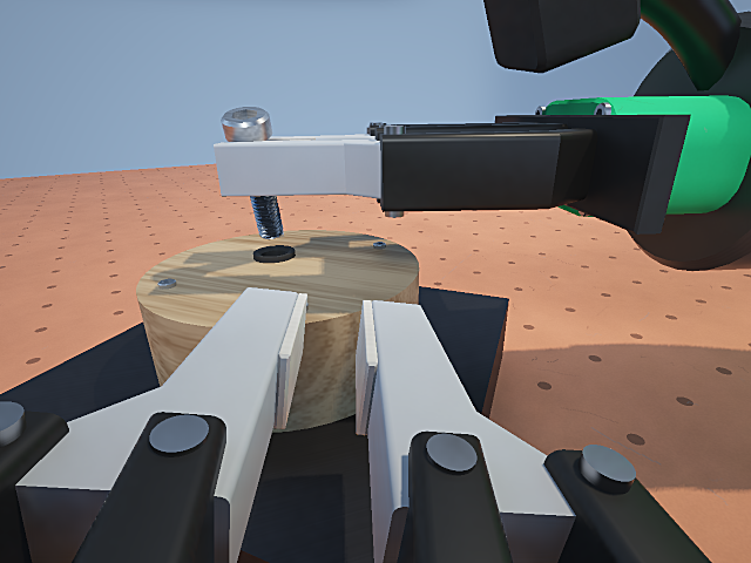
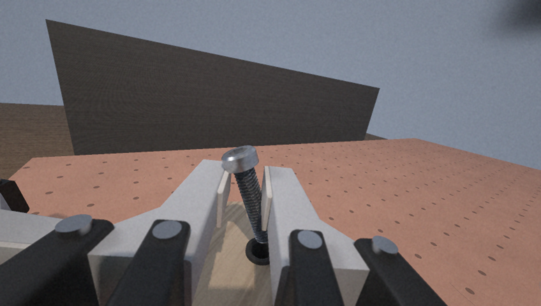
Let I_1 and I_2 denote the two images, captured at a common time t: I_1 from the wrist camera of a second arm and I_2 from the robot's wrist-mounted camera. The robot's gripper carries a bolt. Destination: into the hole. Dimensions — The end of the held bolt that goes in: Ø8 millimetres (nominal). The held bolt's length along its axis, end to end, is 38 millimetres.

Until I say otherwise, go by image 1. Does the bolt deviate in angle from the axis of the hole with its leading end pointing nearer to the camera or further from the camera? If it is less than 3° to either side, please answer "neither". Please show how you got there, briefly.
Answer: If it were straight, the bolt would be seen about 75° from end-on
It's seen about 54° from end-on
Its tail end leans 75 - 54 = 21° nearer to the camera, so its leading end points further from the camera
Answer: Further

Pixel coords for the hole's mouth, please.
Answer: (274,251)

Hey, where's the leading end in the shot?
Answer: (271,232)

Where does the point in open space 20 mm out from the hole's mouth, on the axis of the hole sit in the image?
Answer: (267,189)

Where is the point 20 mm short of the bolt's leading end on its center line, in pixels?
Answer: (258,177)

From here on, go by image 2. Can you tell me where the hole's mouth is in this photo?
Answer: (261,248)

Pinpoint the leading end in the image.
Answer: (265,236)

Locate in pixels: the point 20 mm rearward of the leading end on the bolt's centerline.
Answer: (251,195)

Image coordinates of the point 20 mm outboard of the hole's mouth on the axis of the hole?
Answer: (268,208)

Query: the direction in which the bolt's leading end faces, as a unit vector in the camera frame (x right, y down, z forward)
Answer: [0.24, 0.91, 0.33]

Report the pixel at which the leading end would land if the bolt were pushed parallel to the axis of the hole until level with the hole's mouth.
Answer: (263,248)

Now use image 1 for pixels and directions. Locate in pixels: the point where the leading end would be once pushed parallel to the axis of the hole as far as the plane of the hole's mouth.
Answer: (273,250)
